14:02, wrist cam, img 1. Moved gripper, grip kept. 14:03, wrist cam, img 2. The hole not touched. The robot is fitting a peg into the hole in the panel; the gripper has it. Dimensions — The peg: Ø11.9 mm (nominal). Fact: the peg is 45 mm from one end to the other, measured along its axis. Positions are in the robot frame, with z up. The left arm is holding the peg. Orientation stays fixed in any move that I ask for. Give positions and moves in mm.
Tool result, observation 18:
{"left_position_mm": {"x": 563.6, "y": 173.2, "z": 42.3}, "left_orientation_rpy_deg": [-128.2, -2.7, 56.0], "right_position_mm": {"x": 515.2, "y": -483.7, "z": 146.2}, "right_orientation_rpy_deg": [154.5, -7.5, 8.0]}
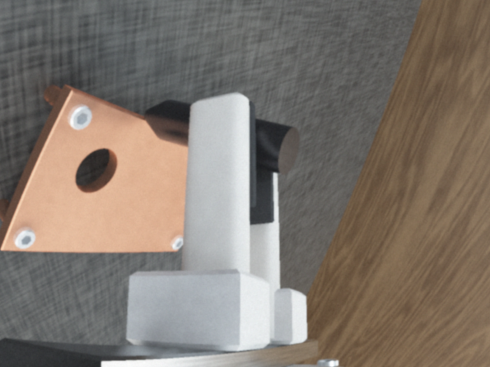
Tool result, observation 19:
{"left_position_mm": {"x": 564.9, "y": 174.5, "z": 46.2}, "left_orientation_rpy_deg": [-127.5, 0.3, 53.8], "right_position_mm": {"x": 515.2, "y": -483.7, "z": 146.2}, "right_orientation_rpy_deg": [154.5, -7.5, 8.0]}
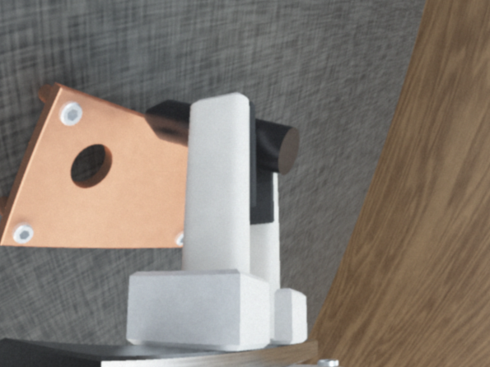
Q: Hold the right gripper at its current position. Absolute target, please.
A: {"x": 515.2, "y": -483.7, "z": 146.2}
